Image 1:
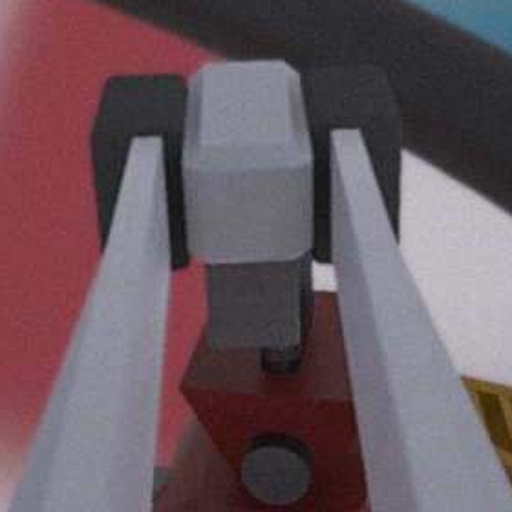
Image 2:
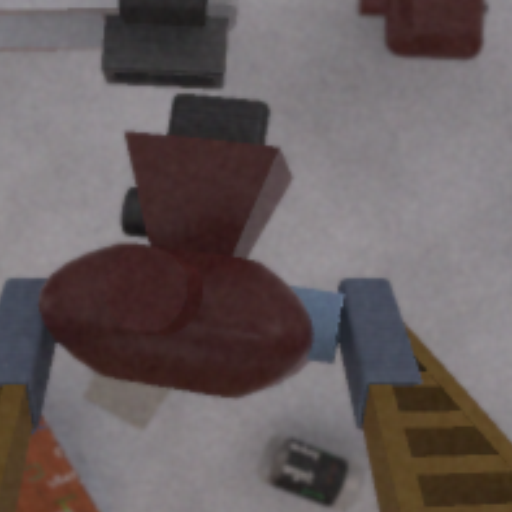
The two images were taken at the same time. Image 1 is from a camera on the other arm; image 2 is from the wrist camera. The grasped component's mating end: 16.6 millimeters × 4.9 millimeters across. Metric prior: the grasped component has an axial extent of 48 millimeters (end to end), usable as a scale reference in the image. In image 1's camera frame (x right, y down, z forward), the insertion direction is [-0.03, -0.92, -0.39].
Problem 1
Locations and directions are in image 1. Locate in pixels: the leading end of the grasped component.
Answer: (286, 270)
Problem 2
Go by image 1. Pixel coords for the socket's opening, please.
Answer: (252, 290)
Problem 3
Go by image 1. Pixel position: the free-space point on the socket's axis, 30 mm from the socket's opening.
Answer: (259, 490)
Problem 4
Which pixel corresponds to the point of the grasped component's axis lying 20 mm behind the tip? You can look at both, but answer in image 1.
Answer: (290, 406)
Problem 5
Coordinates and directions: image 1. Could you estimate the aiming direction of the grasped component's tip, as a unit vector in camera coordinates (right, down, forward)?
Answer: [-0.04, -0.95, -0.31]
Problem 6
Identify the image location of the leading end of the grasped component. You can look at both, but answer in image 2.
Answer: (222, 100)
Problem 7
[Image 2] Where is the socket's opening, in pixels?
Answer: (163, 79)
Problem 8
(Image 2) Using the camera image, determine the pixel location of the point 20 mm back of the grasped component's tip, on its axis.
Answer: (204, 216)
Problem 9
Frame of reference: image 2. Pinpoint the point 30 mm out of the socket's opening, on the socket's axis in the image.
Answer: (151, 250)
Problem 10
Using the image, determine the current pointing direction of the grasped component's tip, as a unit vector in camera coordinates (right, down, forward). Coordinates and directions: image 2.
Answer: [0.15, -0.99, 0.01]
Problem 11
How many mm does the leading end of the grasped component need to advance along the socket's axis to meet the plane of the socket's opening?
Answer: 4 mm
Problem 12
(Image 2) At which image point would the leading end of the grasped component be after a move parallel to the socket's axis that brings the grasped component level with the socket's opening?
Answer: (223, 76)
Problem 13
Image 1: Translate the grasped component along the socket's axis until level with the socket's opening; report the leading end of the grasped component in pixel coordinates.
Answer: (285, 240)
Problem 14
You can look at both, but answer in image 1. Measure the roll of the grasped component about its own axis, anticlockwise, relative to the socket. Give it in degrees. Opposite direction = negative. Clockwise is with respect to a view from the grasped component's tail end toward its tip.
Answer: 12
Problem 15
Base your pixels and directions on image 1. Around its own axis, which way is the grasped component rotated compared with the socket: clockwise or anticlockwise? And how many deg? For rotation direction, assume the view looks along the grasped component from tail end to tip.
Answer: 12° anticlockwise
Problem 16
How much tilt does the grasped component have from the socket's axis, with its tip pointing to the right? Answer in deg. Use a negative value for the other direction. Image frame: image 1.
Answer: 0
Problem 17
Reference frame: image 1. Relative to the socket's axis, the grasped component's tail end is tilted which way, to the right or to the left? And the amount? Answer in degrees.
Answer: 0°
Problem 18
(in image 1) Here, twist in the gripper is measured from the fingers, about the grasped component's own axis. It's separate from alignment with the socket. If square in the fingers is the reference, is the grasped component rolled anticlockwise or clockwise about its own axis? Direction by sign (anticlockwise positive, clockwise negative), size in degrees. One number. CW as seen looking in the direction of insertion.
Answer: 12
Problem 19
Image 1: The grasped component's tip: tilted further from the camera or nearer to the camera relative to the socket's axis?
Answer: Further
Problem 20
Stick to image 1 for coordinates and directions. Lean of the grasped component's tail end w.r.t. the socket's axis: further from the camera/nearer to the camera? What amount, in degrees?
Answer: 5° nearer
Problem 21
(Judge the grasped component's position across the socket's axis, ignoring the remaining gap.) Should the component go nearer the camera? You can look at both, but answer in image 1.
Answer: Yes
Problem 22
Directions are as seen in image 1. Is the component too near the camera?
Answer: No
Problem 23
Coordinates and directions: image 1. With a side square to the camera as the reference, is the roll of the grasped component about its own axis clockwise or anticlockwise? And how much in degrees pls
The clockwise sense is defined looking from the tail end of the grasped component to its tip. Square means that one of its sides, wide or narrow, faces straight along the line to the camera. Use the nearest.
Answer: 10° anticlockwise
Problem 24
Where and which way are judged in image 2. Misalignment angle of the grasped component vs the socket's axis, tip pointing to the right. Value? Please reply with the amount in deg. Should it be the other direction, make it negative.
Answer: 5
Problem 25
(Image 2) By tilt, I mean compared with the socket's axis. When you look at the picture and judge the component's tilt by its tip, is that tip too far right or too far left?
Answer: The tip is too far right.
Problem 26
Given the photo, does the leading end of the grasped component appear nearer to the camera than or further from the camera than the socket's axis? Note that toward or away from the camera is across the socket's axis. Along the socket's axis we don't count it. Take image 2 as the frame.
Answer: Nearer
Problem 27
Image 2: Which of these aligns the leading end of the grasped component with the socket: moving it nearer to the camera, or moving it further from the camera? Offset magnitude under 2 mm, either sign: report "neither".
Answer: Further
